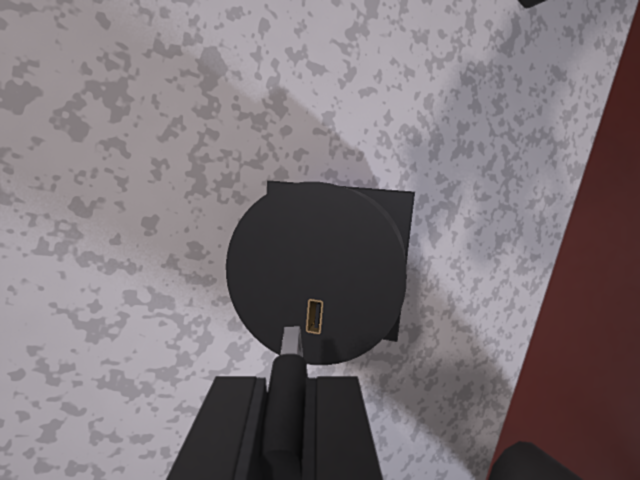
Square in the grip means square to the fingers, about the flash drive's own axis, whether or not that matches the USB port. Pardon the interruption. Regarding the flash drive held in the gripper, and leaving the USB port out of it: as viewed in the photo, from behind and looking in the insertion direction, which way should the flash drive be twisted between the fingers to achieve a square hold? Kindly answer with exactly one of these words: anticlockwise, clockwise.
clockwise
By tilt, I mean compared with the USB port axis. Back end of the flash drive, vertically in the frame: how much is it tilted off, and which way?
17°, down
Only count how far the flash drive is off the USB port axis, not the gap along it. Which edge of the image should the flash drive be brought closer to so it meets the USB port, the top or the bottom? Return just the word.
bottom
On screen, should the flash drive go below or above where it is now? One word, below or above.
below
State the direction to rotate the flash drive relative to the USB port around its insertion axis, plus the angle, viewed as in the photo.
clockwise, 7°
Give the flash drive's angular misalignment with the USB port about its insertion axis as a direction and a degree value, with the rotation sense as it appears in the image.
anticlockwise 7 deg
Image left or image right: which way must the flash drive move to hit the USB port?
Image left
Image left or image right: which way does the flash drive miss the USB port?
Image right
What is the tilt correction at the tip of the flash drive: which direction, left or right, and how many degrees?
Right, 13°
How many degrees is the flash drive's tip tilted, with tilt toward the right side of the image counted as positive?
-13°
